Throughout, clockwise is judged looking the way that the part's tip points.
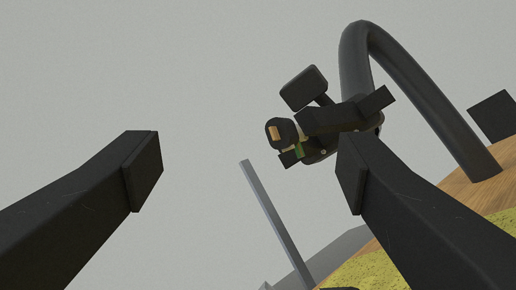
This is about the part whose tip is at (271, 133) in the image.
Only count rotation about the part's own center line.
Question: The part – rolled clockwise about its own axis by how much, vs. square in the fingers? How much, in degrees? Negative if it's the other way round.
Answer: -11
